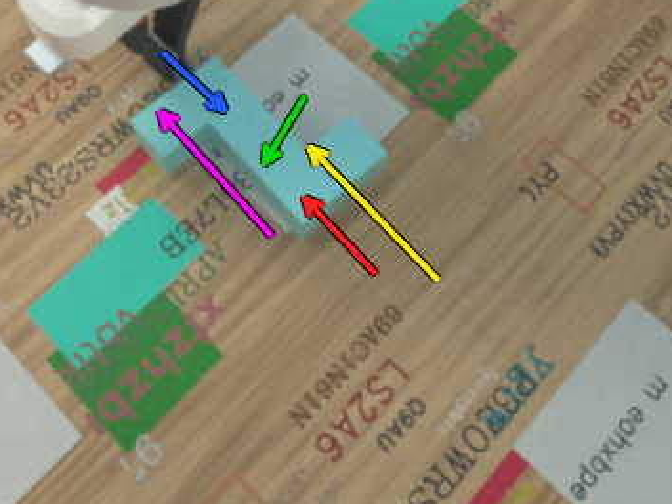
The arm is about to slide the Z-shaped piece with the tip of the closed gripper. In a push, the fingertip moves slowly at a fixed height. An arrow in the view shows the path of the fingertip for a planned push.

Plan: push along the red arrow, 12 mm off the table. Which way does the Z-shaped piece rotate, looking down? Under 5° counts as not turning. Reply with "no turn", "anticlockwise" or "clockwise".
no turn
